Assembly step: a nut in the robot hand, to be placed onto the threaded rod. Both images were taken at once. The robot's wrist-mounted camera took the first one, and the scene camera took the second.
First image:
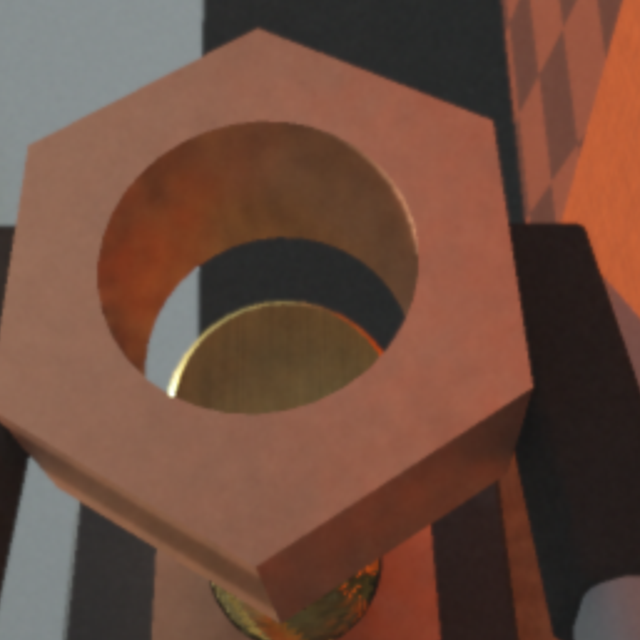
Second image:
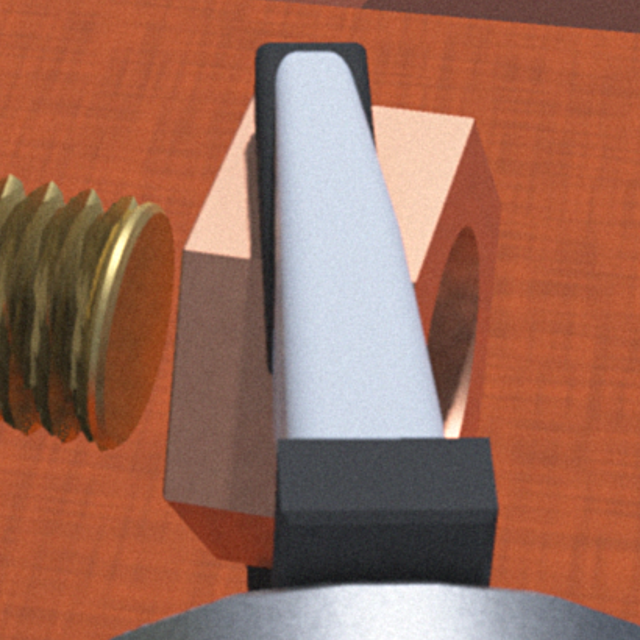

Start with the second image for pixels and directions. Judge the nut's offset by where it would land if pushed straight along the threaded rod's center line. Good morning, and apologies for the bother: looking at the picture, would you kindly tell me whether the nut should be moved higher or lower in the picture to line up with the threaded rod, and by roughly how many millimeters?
Lower, by 1.2 mm

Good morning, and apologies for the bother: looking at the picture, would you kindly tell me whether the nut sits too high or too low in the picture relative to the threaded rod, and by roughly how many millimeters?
Too high, by 1.2 mm

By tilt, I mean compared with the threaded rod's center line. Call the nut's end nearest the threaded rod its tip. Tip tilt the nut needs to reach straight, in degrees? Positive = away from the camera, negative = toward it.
-2°

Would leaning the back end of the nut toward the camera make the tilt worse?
Yes

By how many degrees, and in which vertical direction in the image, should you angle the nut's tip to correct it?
2° up

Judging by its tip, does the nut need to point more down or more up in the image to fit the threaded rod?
up

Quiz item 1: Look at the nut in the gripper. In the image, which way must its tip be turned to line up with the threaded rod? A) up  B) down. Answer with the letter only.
A

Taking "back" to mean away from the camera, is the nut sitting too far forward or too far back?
too far back

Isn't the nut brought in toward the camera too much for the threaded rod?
No

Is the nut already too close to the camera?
No
